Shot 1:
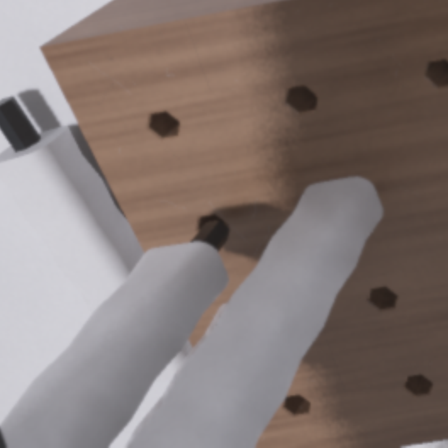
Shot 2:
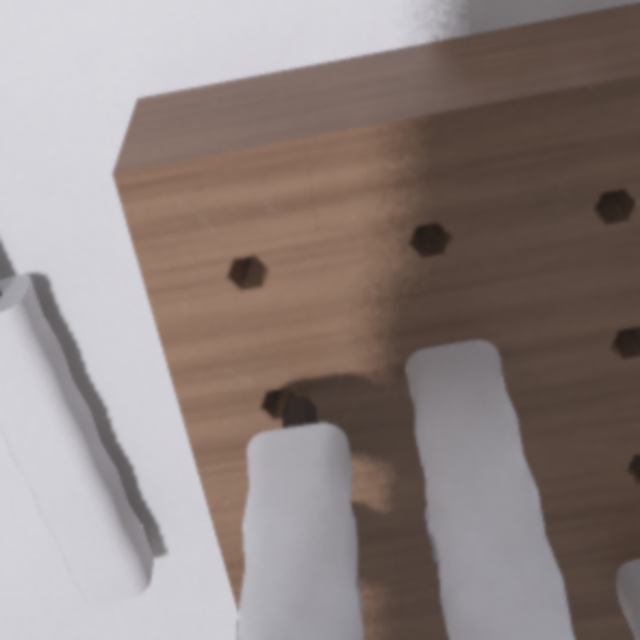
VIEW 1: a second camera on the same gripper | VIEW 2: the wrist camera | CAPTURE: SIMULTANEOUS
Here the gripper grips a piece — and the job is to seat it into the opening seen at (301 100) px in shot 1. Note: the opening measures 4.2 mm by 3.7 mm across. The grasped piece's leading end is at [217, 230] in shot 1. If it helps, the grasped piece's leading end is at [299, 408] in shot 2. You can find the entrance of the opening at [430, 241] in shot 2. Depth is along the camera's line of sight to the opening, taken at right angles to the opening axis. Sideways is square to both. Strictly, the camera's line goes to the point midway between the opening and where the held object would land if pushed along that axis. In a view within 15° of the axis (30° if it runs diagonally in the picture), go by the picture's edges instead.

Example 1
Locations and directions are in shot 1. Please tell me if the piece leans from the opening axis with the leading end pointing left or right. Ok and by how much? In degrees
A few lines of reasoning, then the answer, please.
Leading end at [217, 230]
30 mm back along its center line: [63, 425]
If it were straight, that would be at [63, 425]
The difference has a component of 0.0 px right
At about 10.42 px/mm, that's 0.0 / 10.42 = 0.0 mm
Its tail end leans asin(0.0 / 30) = 0° that way
Final answer: 0°

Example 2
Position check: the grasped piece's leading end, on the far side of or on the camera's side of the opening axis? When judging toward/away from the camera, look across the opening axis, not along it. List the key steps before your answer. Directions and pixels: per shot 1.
Shot 1: leading end at [217, 230], opening at [301, 100]
Shot 2: leading end at [299, 408], opening at [430, 241]
Let g be the gap along the axis, d the offset away from shot 1's camera, and s the offset to the right in shot 1
s ≈ 2.2 mm
In shot 1 it looks 18.9 mm out along the axis: 0.61 g + 0.79 d - 0.01 s = 18.9
In shot 2 it looks -16.9 mm across the axis (right is positive): -0.81 d + 0.59 s = -16.9
Solving: g = 1.9 mm, d = 22.5 mm
Final answer: Far side
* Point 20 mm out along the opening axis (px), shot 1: [220, 196]
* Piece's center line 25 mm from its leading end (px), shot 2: [301, 606]
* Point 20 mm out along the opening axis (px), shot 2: [457, 365]
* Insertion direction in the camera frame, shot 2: [-0.01, -0.34, 0.94]
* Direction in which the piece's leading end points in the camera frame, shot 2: [-0.01, -0.34, 0.94]
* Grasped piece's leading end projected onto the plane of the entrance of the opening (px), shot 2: [299, 396]
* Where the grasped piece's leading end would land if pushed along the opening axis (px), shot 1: [225, 220]
